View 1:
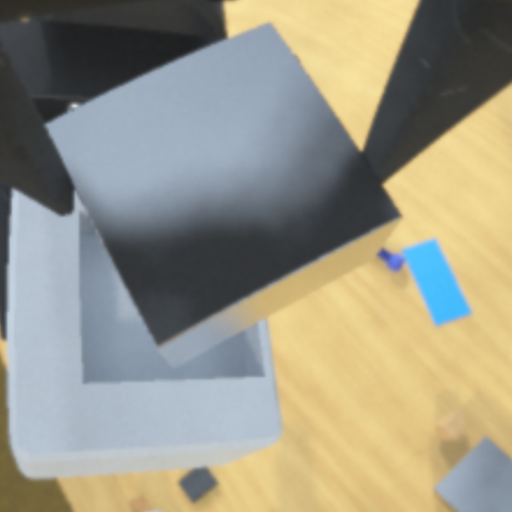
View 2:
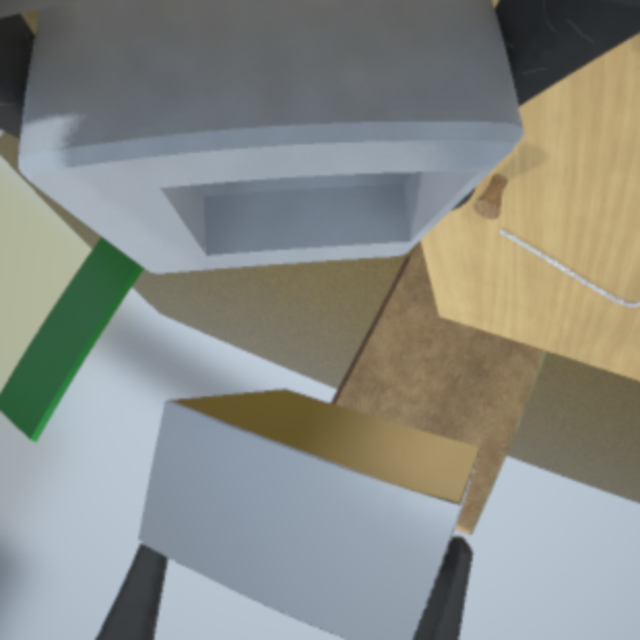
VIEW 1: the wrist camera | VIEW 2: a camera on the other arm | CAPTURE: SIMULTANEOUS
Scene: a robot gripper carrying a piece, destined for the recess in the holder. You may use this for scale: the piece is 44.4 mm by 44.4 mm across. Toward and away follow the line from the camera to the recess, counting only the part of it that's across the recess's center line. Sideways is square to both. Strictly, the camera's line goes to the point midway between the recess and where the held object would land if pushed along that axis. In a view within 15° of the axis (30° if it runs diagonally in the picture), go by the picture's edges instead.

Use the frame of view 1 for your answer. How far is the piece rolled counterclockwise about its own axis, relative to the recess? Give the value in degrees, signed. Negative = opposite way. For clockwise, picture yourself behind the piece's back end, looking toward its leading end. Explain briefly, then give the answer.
Across its leading end, its midline runs from (121, 270) to (316, 170)
Matched to the recess, that would run from (111, 228) to (331, 209)
So it's rolled about 24° counterclockwise
Final answer: 24

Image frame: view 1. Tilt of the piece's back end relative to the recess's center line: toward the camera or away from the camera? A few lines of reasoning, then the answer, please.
Leading end at (220, 217)
20 mm back along its center line: (217, 174)
If it were straight, that would be at (254, 162)
The difference has a component of 24.9 px toward the camera
At about 4.6 px/mm, that's 24.9 / 4.6 = 5.4 mm
Its back end leans asin(5.4 / 20) = 16° that way, so its leading end points away from the camera
Final answer: toward

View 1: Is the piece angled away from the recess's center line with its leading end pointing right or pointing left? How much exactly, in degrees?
12° right

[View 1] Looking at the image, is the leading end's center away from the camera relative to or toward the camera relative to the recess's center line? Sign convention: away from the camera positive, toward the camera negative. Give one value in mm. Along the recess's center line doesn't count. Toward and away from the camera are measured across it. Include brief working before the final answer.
View 1: leading end at (220, 217), recess at (169, 292)
View 2: leading end at (347, 430), recess at (315, 219)
Let g be the gap along the axis, d the offset away from view 1's camera, and s the offset to the right in view 1
s ≈ 1.6 mm
In view 1 it looks 17.8 mm out along the axis: 0.43 g + 0.9 d - 0.01 s = 17.8
In view 2 it looks 35.5 mm out along the axis: 0.96 g - 0.22 d + 0.16 s = 35.5
Solving: g = 37.2 mm, d = 2.0 mm
Final answer: 2.0

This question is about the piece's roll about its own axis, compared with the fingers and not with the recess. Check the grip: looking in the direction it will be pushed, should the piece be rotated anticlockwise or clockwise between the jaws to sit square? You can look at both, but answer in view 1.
It should be rotated clockwise between the jaws.

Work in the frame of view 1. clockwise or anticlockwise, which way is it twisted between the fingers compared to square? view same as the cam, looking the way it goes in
anticlockwise
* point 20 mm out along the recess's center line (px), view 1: (188, 258)
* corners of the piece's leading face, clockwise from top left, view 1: (77, 181), (264, 90), (372, 260), (173, 369)
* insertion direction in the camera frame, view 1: [-0.40, 0.29, 0.87]
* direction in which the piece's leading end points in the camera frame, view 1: [-0.10, 0.15, 0.98]
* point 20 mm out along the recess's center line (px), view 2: (324, 332)
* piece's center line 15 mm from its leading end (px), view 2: (325, 510)
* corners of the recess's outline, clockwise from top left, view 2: (160, 188), (479, 170), (410, 241), (206, 255)
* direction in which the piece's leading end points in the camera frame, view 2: [0.25, -0.97, 0.01]
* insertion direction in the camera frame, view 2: [-0.08, -0.99, 0.10]
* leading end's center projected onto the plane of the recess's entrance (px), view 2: (329, 217)
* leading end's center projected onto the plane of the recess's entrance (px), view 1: (178, 288)
